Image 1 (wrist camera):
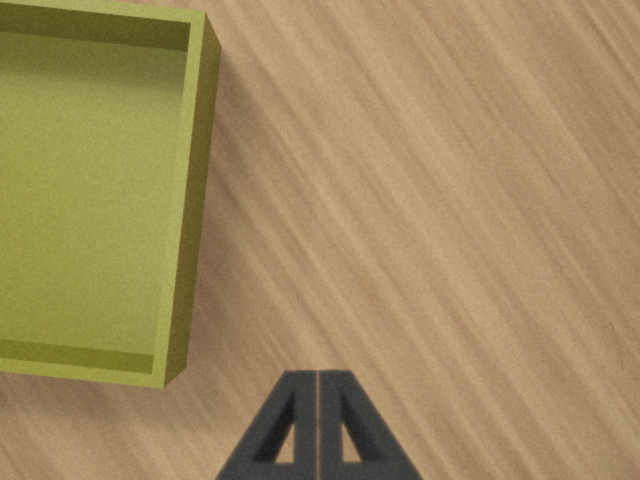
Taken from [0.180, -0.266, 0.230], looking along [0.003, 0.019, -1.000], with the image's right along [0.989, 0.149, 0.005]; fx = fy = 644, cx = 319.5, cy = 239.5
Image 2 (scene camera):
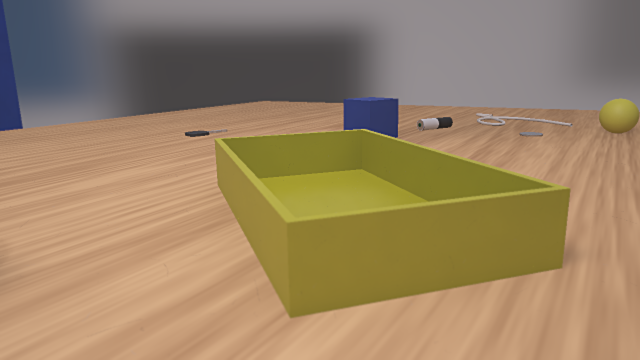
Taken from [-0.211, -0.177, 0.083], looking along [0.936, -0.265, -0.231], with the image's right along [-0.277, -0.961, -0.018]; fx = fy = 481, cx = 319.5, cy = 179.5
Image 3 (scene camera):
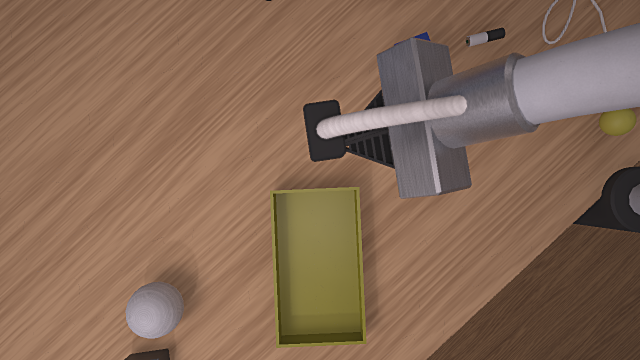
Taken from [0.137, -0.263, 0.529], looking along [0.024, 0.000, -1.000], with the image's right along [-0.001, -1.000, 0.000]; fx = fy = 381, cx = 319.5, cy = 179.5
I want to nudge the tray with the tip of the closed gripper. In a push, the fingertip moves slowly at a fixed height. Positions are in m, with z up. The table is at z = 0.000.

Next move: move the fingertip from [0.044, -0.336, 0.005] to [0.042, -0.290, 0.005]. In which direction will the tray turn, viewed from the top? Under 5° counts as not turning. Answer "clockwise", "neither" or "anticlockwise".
neither
